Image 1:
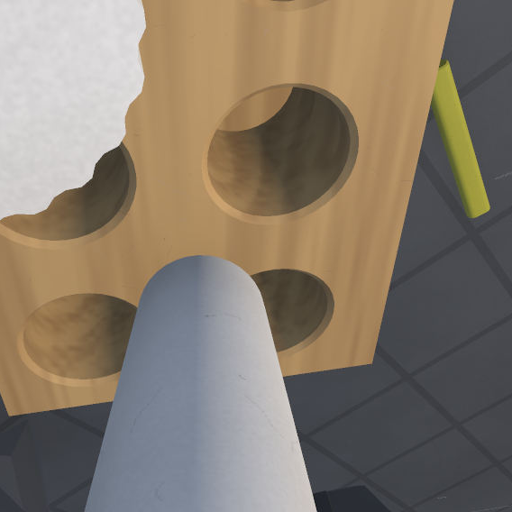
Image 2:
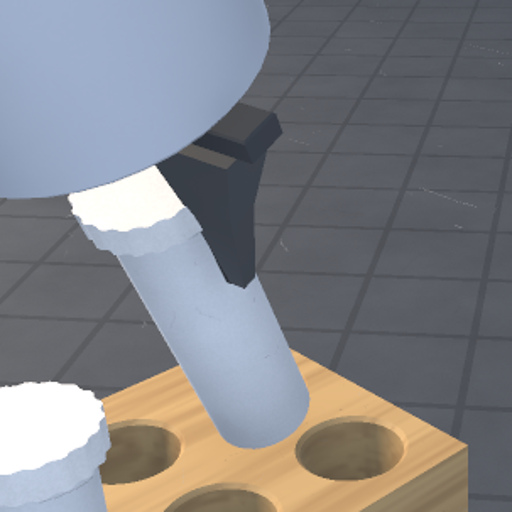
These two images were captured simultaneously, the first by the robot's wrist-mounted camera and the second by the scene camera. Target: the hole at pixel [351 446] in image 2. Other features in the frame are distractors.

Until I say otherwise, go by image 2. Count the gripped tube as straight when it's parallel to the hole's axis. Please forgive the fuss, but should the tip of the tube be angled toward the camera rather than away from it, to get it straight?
Yes
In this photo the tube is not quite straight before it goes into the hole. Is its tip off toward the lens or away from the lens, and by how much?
Away from the lens, 19°
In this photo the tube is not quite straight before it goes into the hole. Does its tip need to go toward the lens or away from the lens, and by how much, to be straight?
Toward the lens, 19°
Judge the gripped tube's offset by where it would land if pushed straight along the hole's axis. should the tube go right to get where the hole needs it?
yes
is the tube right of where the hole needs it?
no
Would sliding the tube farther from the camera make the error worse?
Yes
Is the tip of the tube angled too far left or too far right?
Too far right
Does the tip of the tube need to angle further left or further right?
Further left
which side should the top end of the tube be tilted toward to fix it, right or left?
right
